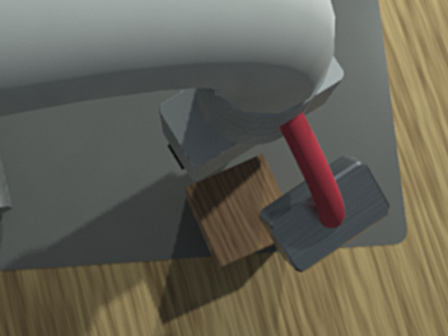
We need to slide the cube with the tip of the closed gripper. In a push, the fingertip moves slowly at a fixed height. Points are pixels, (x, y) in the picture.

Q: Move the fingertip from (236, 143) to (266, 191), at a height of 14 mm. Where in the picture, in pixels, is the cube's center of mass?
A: (239, 213)

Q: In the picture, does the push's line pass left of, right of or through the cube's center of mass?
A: Right of it

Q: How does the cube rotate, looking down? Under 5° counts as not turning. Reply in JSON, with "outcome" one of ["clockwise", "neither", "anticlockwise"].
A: {"outcome": "clockwise"}
